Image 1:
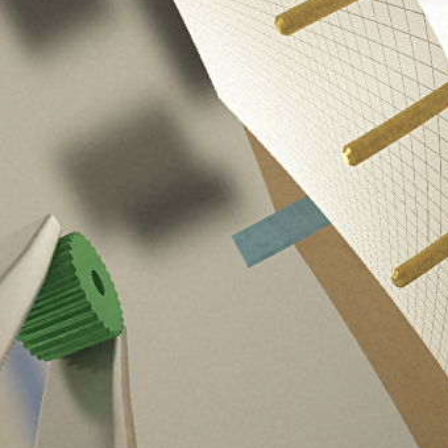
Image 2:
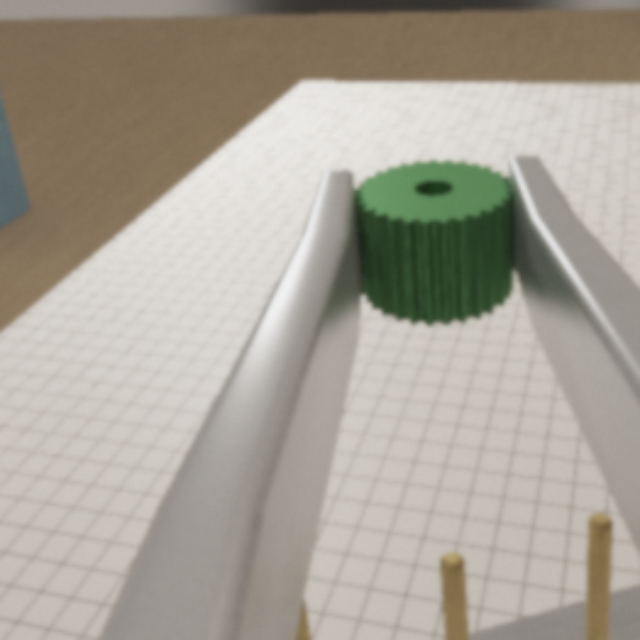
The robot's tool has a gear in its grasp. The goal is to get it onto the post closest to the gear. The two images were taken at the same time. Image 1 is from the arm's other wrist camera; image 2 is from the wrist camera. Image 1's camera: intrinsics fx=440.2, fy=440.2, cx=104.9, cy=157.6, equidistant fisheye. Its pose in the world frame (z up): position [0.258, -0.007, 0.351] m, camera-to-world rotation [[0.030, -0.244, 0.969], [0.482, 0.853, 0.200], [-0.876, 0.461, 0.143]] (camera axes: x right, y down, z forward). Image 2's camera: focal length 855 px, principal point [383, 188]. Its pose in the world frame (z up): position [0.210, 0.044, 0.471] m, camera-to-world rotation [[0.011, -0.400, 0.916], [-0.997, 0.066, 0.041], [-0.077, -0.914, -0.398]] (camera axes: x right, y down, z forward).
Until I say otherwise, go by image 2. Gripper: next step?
Move the gear 0.12 cm nearer to the camera. Then push it straight on.
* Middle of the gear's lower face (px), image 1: [98, 282]
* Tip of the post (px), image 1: [345, 158]
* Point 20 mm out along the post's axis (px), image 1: [280, 195]
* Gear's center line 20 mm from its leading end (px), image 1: [34, 309]
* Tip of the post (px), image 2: [452, 557]
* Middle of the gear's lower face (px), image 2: [437, 285]
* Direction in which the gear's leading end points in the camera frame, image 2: [0.06, 0.92, 0.40]
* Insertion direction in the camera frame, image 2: [0.08, 0.91, 0.40]
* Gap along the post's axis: 7.18 cm
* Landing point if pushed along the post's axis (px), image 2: [453, 553]
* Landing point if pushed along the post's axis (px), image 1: [342, 156]
